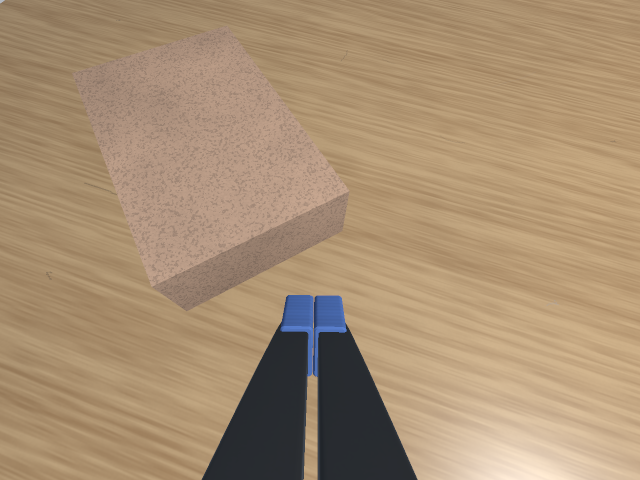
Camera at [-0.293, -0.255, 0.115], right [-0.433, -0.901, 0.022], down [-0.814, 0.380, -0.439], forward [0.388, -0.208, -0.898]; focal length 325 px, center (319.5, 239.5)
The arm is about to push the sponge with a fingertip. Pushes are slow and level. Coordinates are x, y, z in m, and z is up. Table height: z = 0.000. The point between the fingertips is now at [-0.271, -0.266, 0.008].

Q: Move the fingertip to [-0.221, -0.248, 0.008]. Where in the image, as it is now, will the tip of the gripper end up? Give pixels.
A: [215, 215]

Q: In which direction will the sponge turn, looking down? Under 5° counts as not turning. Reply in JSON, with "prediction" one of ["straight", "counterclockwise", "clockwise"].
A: {"prediction": "clockwise"}

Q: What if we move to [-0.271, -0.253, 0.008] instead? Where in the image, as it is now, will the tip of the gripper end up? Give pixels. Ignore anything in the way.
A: [278, 334]

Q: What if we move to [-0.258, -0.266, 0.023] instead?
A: [294, 265]

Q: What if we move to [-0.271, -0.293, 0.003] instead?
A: [381, 287]
